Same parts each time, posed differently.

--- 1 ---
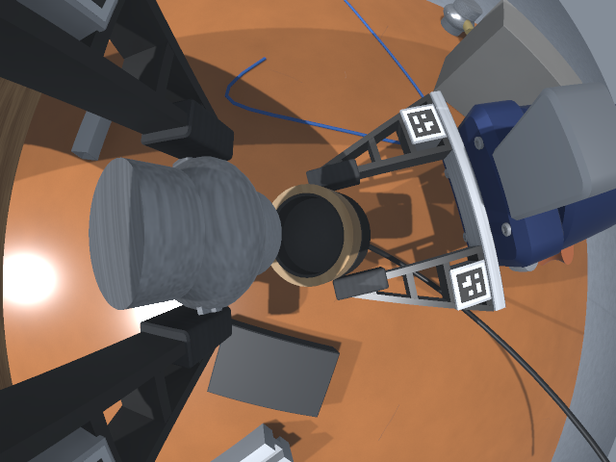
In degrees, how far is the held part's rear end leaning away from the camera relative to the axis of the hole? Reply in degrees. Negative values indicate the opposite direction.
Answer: 0
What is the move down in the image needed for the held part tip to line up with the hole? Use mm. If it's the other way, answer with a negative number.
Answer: +0.9
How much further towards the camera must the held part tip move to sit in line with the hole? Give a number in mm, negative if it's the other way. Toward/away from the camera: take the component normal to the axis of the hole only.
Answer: +6.1
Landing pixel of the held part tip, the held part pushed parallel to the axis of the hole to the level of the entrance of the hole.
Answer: (289, 233)
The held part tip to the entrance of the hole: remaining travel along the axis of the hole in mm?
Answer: 24.3 mm

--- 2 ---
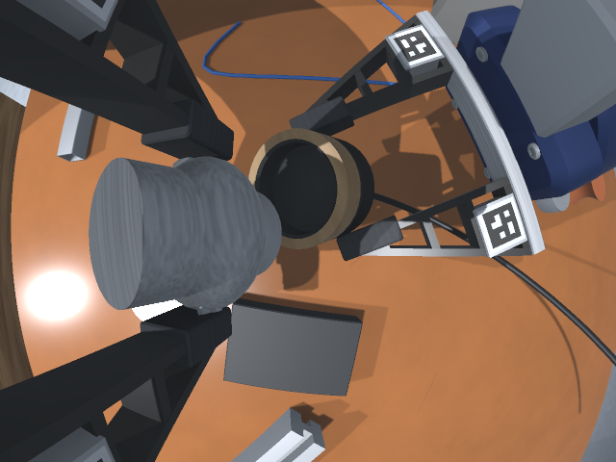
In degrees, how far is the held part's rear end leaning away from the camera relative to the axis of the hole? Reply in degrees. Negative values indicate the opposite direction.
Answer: -6
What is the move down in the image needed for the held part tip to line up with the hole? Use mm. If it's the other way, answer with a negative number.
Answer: -11.4
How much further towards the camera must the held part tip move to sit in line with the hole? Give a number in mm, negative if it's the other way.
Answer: +10.6
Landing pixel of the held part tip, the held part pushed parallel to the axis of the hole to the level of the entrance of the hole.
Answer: (270, 228)
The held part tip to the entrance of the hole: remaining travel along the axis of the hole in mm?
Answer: 11.0 mm

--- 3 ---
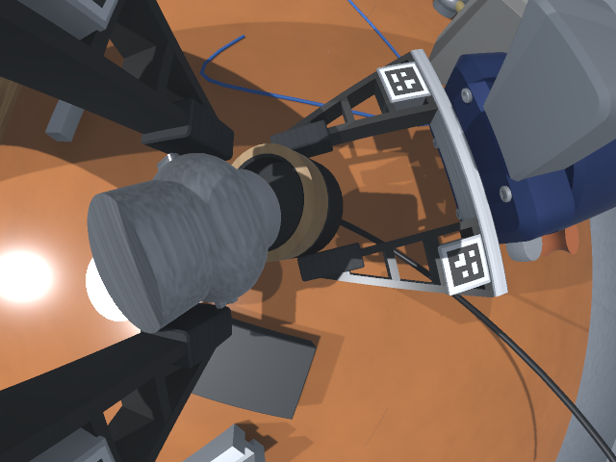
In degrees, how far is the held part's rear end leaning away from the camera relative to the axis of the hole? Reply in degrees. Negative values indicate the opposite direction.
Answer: -3
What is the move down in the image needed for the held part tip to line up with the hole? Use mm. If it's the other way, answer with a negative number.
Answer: -3.4
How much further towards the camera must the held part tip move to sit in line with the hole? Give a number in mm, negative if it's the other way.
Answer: +1.2
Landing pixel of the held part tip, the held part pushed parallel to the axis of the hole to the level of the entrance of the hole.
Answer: (255, 212)
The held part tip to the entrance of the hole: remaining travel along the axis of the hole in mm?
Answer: 4.9 mm

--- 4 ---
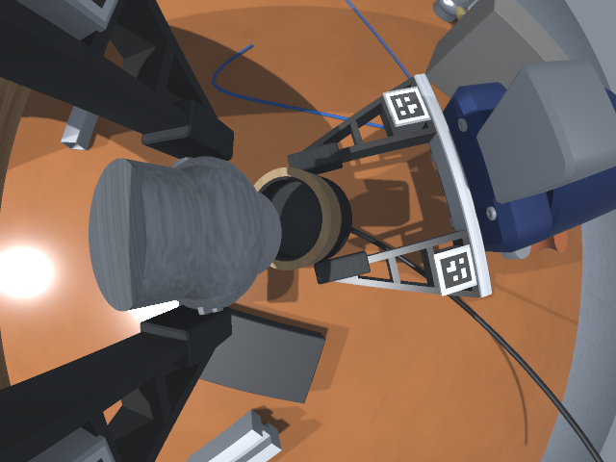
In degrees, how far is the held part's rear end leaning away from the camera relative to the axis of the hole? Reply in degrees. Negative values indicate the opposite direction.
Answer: 0
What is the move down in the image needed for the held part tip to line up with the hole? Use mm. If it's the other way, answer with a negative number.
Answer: -4.2
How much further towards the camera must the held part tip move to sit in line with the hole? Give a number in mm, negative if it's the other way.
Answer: +0.1
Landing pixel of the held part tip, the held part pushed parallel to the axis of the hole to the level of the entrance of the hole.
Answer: (283, 230)
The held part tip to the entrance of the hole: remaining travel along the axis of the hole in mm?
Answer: 20.4 mm

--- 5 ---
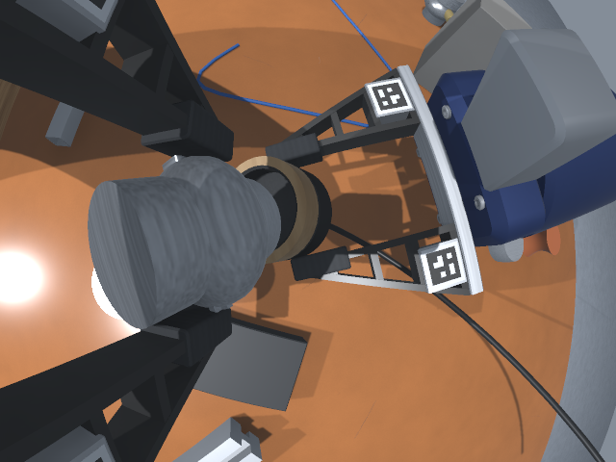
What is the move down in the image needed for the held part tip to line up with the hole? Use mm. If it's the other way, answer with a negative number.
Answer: -3.9
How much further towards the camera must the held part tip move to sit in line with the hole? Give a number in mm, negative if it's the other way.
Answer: -4.5
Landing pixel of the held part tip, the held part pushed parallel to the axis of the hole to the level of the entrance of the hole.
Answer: (267, 222)
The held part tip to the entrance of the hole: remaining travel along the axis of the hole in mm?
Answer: 11.5 mm

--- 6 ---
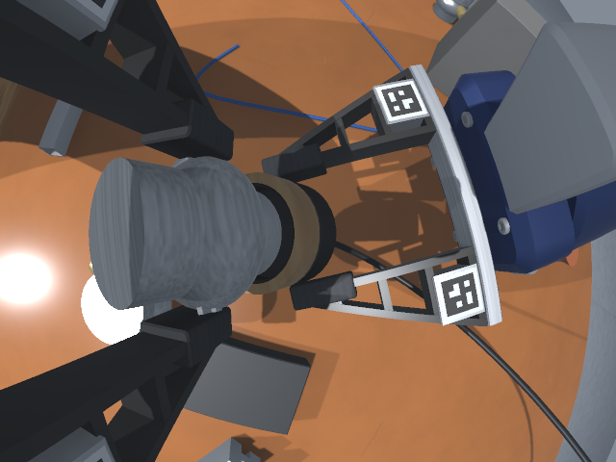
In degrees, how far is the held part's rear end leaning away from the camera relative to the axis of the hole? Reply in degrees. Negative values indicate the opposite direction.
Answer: 0
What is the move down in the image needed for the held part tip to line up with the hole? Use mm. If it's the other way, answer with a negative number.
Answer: 0.0
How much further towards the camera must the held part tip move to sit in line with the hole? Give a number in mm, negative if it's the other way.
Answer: 0.0
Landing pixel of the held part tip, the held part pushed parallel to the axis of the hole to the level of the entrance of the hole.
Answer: (250, 233)
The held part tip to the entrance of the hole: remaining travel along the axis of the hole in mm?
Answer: 1.5 mm

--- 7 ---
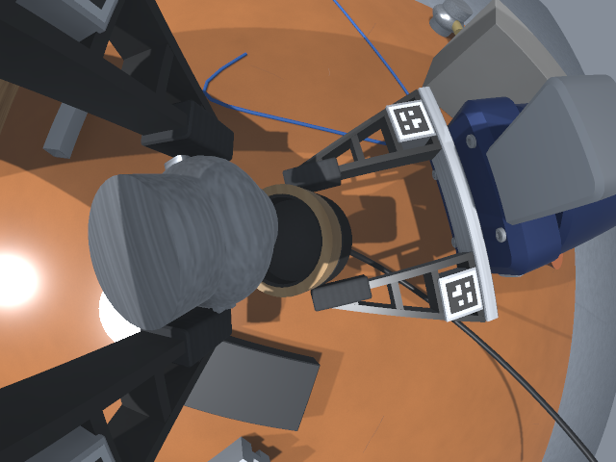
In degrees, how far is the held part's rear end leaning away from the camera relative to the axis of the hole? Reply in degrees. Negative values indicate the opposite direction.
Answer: -6
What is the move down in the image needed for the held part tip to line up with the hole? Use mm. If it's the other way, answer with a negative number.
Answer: +5.3
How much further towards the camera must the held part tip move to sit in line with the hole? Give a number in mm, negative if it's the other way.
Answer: +6.6
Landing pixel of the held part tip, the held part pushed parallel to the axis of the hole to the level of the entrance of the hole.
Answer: (261, 224)
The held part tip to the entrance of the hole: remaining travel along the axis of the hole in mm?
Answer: 11.4 mm

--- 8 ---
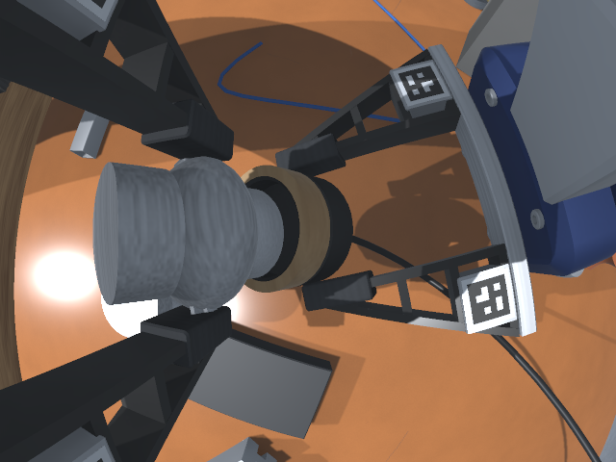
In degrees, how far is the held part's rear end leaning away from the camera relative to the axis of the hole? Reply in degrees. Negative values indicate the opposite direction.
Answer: 0
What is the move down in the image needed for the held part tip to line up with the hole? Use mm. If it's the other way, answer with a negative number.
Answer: -1.4
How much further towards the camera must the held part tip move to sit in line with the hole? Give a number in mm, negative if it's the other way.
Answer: +1.5
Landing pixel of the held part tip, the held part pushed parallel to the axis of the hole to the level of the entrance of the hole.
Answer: (255, 233)
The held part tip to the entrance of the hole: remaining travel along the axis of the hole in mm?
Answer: 0.9 mm
